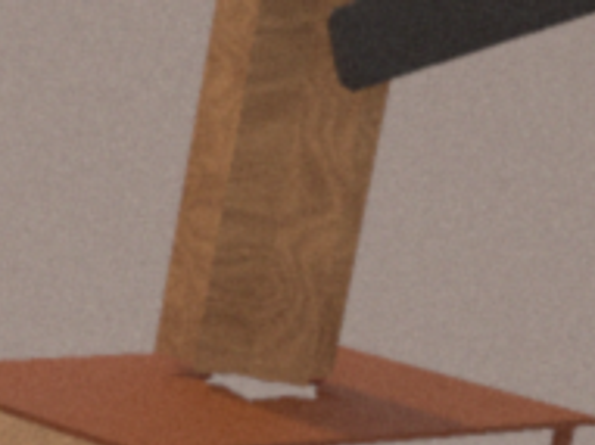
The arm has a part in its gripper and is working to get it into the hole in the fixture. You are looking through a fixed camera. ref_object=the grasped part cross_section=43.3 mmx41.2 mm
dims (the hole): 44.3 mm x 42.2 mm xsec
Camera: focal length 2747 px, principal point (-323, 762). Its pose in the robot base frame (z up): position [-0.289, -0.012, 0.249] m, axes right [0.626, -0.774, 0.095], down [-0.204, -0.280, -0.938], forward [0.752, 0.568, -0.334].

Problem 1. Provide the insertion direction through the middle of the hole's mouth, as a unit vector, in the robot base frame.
[0.00, 0.00, -1.00]
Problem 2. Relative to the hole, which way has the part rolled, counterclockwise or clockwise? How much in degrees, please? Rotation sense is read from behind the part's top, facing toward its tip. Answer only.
clockwise, 25°
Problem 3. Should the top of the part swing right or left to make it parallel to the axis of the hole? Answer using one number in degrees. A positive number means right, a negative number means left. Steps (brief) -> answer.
Tip at (244, 368)
50 mm back along its center line: (284, 158)
If it were straight, that would be at (279, 158)
The difference has a component of 4.7 px right
At about 4.34 px/mm, that's 4.7 / 4.34 = 1.1 mm
Its top leans asin(1.1 / 50) = 1° that way, so its tip points left
Answer: -1
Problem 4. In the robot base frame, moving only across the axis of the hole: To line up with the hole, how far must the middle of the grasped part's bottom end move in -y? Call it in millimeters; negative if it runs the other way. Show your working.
Move right ≈ 4.6 mm, along [0.44, -0.90, 0.00]
Move away from the camera ≈ -5.0 mm, along [0.90, 0.44, 0.00]
y: 4.6 × -0.9 + -5.0 × 0.44 = -6.3 mm
Answer: 6.3
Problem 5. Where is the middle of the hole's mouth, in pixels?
(261, 382)
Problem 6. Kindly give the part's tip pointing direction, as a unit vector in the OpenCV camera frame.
[-0.12, 0.94, 0.31]
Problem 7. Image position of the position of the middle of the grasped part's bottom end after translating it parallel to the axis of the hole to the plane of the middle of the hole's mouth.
(243, 376)
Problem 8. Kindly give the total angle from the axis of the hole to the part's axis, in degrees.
2°
